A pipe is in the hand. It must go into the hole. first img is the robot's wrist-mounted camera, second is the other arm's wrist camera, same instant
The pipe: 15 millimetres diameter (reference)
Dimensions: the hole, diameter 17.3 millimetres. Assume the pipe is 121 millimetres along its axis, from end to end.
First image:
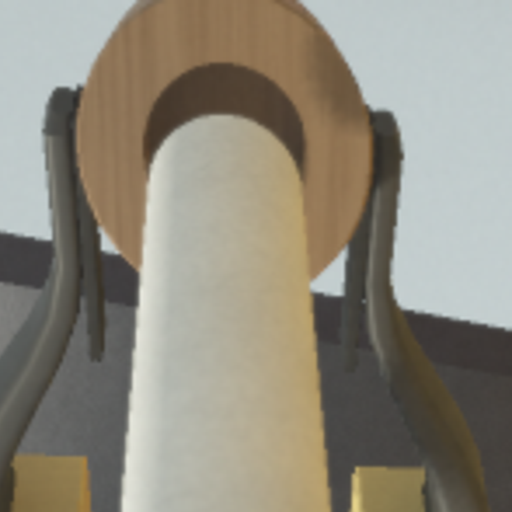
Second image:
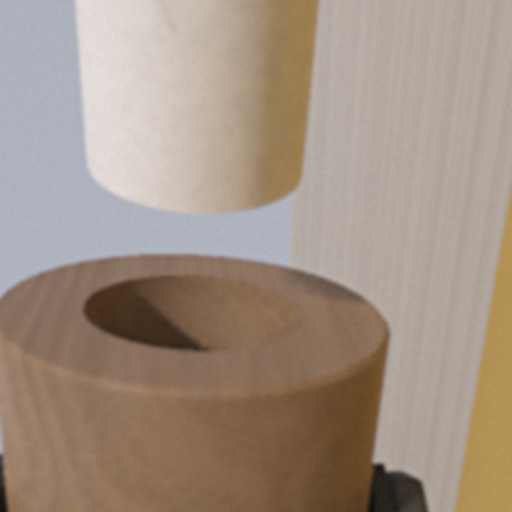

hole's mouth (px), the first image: (226, 155)
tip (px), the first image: (225, 194)
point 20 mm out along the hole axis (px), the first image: (227, 192)
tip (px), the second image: (196, 164)
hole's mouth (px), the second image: (195, 309)
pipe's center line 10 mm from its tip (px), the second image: (198, 9)
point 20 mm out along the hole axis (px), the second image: (201, 24)
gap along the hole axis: 0.011 m
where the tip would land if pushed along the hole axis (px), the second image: (193, 316)
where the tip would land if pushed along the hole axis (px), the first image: (225, 173)
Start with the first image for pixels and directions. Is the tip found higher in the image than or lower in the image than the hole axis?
lower
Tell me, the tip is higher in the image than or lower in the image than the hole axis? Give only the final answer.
lower
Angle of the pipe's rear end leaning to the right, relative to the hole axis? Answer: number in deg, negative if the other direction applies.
-1
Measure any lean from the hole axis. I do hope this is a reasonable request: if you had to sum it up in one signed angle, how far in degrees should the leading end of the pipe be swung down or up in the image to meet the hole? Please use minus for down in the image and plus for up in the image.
-13°
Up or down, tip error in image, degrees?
Up 13°
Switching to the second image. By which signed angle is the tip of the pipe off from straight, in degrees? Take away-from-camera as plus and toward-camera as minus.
+13°
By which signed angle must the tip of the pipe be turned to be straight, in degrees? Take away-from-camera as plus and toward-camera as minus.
-13°
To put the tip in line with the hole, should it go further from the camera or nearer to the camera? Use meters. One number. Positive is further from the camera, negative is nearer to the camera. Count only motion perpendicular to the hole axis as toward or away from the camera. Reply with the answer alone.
0.002
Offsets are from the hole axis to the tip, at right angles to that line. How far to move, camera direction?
2 mm away from the camera.
